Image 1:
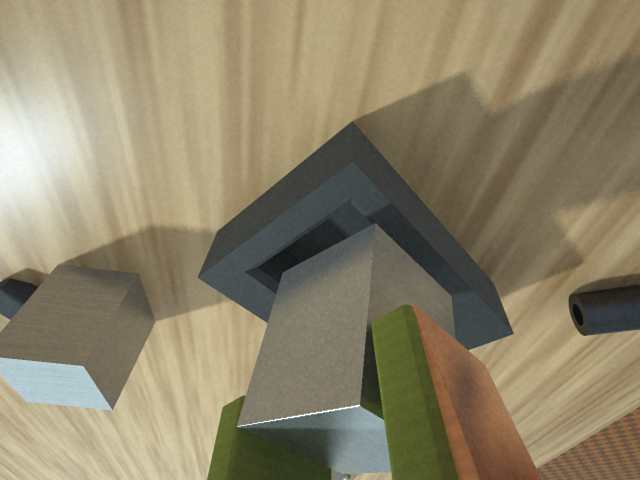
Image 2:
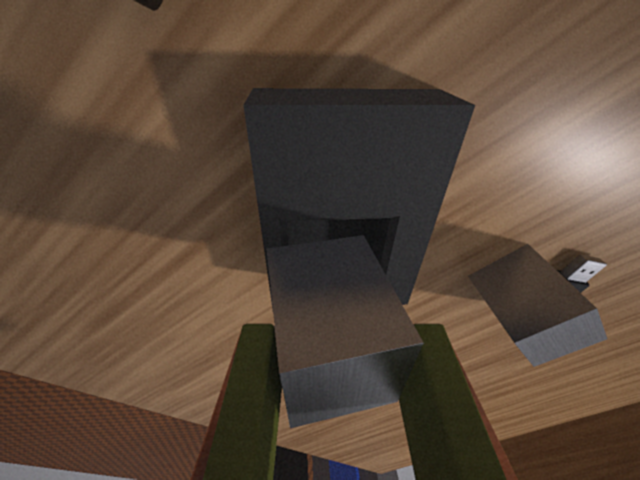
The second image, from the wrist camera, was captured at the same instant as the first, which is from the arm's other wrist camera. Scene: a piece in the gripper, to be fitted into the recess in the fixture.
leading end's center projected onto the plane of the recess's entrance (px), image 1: (364, 266)
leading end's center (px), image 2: (316, 276)
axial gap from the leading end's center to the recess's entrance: 5.7 mm
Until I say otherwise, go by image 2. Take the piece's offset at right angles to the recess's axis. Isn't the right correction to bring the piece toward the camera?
No
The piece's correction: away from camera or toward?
Away from the camera.
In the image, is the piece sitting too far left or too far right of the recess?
Left
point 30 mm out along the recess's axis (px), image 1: (339, 394)
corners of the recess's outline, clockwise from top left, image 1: (255, 272), (350, 208), (429, 285), (336, 330)
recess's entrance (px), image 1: (342, 279)
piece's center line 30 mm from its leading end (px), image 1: (351, 418)
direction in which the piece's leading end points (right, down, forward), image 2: [-0.21, -0.61, 0.76]
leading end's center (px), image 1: (365, 283)
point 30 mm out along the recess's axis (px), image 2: (353, 346)
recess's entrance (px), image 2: (337, 262)
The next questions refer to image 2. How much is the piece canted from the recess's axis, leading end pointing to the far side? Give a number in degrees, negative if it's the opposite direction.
-1
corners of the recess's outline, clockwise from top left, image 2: (286, 225), (392, 221), (376, 291), (291, 296)
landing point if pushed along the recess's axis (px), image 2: (315, 263)
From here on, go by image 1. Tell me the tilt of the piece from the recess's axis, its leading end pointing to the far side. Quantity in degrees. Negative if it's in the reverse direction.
-5
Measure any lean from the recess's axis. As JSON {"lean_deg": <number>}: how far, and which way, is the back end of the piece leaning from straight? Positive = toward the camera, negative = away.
{"lean_deg": -5}
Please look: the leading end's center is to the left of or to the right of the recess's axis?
right
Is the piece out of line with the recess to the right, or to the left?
right
